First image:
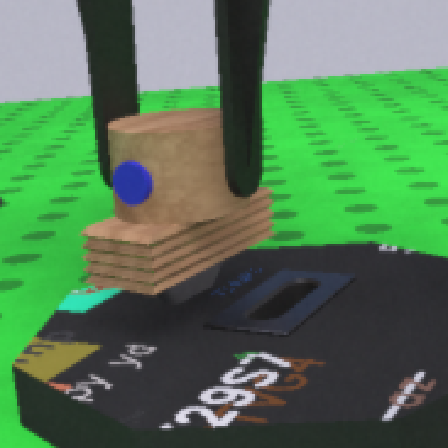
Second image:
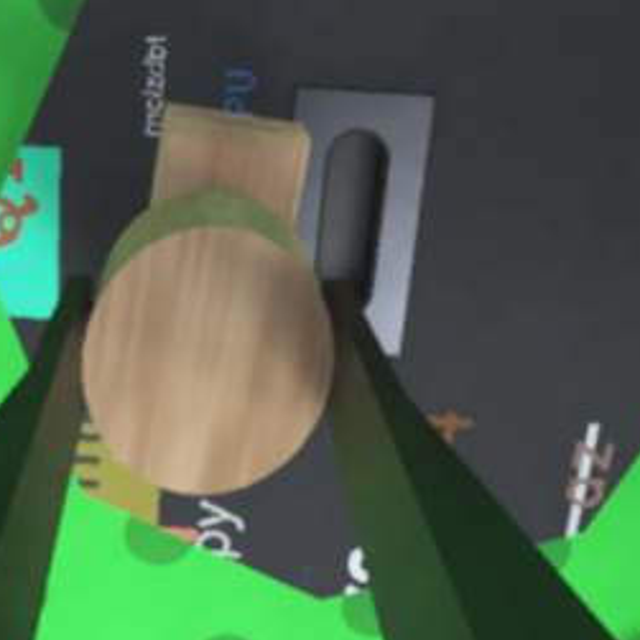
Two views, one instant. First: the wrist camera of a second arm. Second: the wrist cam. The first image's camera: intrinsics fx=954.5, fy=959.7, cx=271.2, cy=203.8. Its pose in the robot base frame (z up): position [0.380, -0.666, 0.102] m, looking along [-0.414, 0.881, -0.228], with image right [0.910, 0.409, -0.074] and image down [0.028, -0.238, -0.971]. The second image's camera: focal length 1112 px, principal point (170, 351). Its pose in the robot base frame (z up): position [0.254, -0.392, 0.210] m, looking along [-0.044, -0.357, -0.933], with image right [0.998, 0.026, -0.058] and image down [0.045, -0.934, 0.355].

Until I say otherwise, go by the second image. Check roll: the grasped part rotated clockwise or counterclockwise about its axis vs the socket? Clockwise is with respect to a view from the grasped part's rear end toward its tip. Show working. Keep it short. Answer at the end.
Across its tip, its midline runs from (192, 264) to (217, 268)
Matched to the socket, that would run from (192, 265) to (217, 266)
So it's rolled about 6° clockwise
Answer: Clockwise
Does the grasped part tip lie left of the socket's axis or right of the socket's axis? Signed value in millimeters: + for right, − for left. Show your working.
Tip at (205, 266), socket at (349, 227)
Gap along the axis ≈ 2.0 mm
Pushed straight in, it lands at (205, 263)
Its miss has a component of 147.5 px left
Scale that way ≈ 5.64 px/mm
Offset = 147.5 / 5.64 = 26.2 mm
Answer: -26.2
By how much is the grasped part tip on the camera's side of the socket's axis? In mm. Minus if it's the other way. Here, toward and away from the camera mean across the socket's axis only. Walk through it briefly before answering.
The second image: tip at (205, 266), socket at (349, 227)
The first image: tip at (189, 293), socket at (284, 297)
Let g be the gap along the axis, d the offset away from the second image's camera, and s the offset to the right in the second image
s ≈ -26.2 mm
In the second image it looks -2.6 mm out along the axis: 0.27 g + 0.93 d + 0.24 s = -2.6
In the first image it looks 3.1 mm out along the axis: 0.95 g - 0.31 d - 0.08 s = 3.1
Solving: g = 2.1 mm, d = 3.3 mm
Answer: -3.3
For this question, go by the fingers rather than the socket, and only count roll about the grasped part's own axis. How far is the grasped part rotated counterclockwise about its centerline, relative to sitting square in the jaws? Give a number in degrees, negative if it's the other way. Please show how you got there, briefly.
Across its tip, its midline runs from (192, 264) to (217, 268)
Square in the fingers, that would run from (192, 266) to (217, 266)
So it's rolled about 8° clockwise
Answer: -8
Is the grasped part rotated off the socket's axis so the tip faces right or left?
Left
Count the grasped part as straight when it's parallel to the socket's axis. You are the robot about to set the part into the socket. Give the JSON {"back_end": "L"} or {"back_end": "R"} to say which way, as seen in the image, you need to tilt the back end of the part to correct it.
{"back_end": "L"}
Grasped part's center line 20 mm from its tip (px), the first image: (184, 223)
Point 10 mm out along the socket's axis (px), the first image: (281, 262)
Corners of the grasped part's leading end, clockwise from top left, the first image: (161, 303), (201, 282), (215, 284), (175, 305)
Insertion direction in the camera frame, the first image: [0.07, 0.97, 0.23]
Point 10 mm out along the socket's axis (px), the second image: (355, 241)
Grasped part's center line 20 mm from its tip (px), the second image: (205, 301)
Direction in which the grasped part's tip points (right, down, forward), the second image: [0.02, -0.36, 0.93]
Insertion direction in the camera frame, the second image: [0.06, -0.36, 0.93]
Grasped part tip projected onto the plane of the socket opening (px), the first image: (189, 300)
